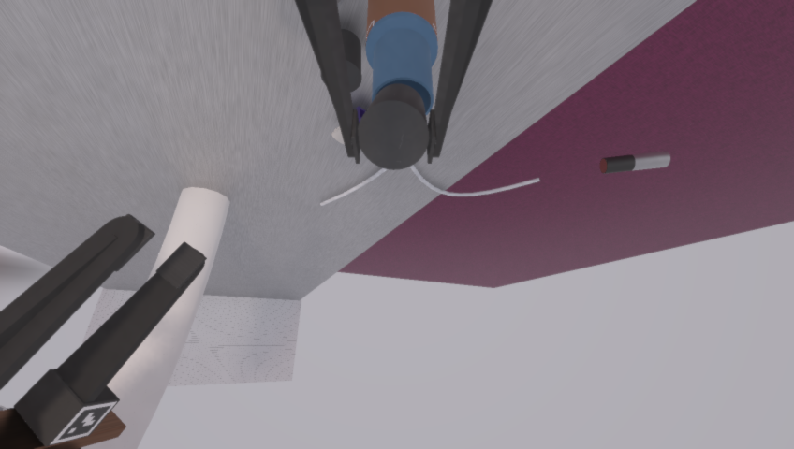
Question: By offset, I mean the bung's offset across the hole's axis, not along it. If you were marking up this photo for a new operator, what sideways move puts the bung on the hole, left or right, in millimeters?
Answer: Right, 2 mm

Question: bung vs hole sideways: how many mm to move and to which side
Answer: 2 mm, right

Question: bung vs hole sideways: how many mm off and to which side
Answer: 2 mm, left

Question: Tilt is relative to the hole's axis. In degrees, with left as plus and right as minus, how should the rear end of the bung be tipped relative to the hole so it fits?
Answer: -3.7°

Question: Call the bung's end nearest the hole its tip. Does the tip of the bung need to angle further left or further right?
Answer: Further left

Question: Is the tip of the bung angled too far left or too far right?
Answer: Too far right

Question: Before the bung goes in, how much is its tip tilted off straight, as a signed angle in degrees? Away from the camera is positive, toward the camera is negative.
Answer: +28.9°

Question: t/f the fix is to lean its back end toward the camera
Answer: false

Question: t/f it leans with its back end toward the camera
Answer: true
